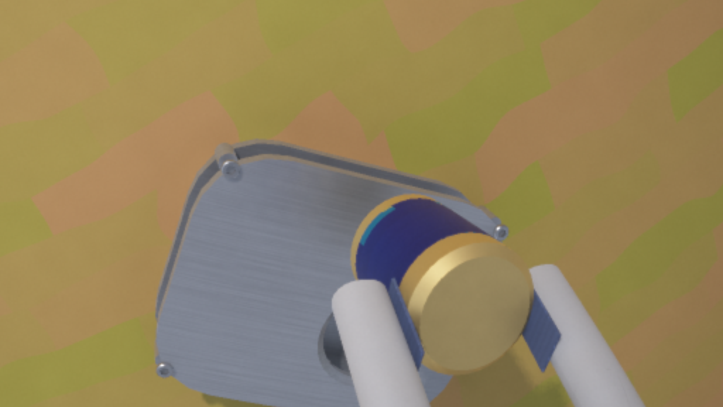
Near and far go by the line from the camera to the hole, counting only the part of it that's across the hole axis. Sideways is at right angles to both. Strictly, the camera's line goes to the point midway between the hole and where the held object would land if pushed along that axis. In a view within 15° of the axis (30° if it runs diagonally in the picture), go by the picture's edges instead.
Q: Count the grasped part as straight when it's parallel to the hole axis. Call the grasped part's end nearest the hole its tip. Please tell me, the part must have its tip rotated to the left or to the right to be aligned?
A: To the right.
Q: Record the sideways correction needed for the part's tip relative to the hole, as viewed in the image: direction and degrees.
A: Right, 3.8°
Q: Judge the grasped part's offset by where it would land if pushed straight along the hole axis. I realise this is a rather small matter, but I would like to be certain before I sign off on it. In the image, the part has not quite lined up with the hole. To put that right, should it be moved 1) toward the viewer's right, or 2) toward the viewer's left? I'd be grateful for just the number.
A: 2
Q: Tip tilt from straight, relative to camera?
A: 4.5° away from the camera.
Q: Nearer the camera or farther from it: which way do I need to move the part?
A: Farther from it.
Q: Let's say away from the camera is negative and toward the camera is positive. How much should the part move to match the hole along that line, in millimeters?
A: -29 mm
